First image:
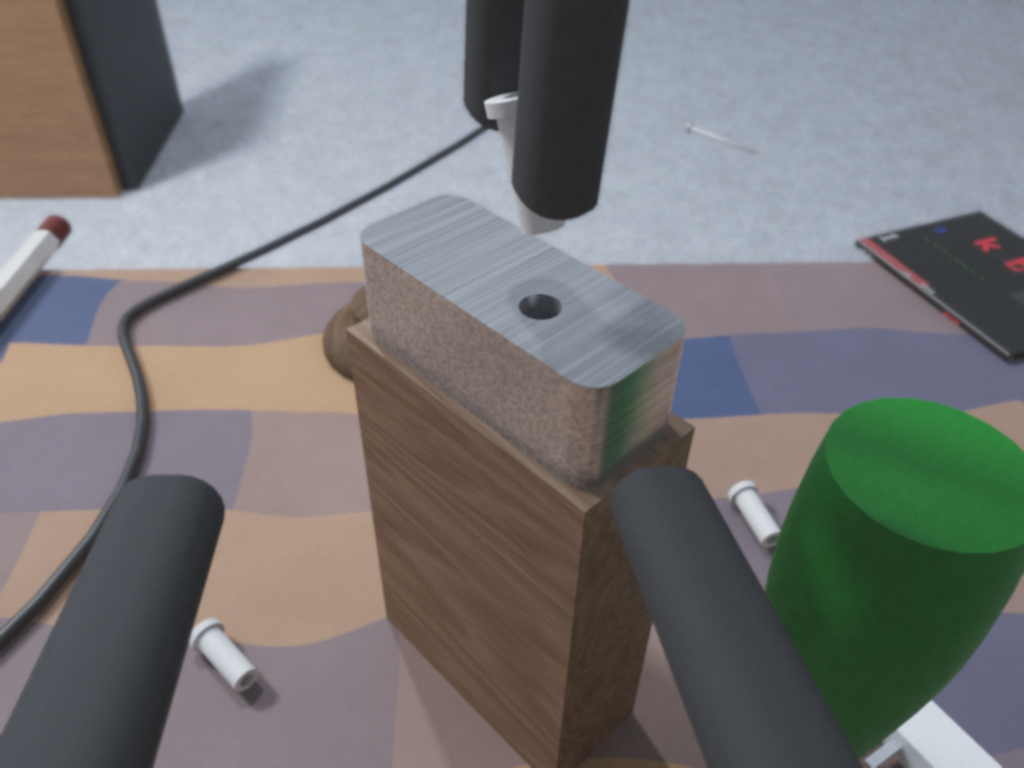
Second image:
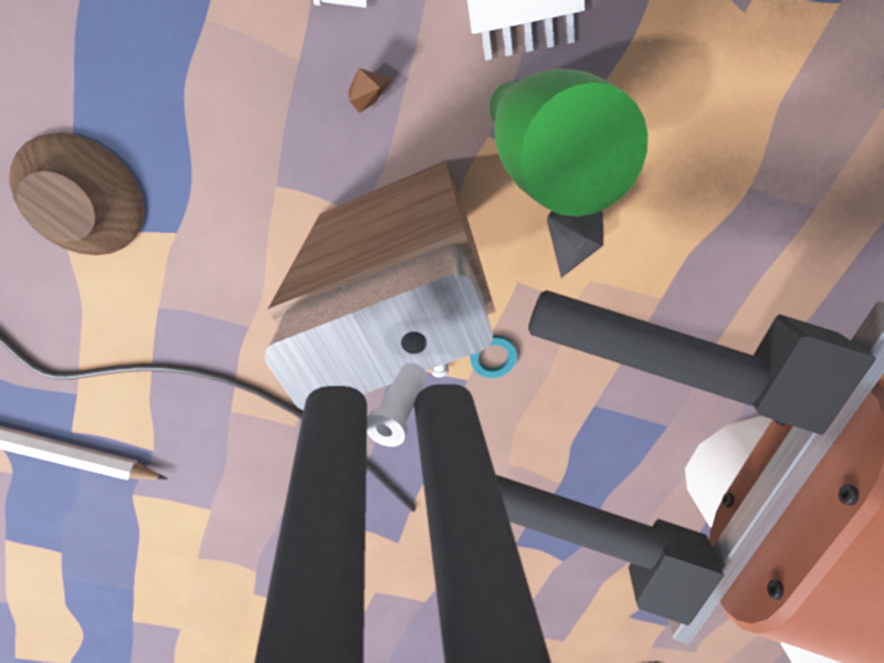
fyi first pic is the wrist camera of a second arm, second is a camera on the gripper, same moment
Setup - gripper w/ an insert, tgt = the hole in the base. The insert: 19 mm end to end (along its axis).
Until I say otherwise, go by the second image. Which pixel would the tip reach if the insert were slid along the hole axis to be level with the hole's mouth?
(413, 343)

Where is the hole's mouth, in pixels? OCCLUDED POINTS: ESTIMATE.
(413, 342)

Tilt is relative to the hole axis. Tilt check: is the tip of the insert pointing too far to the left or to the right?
right

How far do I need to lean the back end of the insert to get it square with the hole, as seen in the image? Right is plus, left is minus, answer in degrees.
19°

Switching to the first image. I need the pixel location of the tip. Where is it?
(543, 227)

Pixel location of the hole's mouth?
(540, 306)

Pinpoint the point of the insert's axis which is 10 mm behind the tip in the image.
(529, 158)

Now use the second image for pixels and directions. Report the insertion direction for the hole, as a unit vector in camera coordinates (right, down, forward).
[-0.05, -0.49, 0.87]

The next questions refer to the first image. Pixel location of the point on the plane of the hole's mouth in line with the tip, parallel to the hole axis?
(539, 306)

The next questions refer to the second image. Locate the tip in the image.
(413, 373)

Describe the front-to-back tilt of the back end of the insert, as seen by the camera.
Leaning away from the camera

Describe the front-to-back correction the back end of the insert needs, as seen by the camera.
Leaning toward the camera

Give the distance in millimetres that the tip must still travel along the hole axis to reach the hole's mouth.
14.0 mm

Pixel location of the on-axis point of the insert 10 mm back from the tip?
(398, 402)
